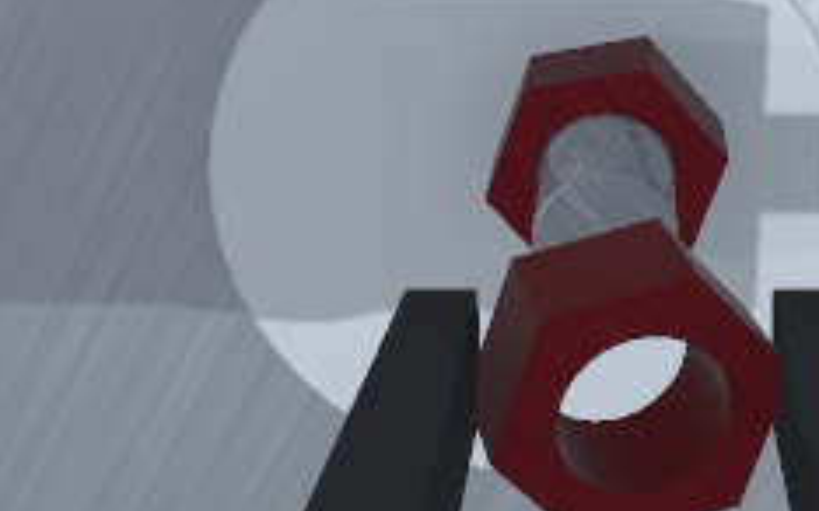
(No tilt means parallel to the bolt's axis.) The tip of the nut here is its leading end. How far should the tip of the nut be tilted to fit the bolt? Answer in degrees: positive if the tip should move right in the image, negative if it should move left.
+15°
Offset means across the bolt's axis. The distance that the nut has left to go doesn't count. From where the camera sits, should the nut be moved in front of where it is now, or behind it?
in front
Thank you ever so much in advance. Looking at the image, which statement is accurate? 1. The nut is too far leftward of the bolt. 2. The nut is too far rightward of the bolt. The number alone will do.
2
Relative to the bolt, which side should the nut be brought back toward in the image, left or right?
Left
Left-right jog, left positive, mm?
0.8 mm
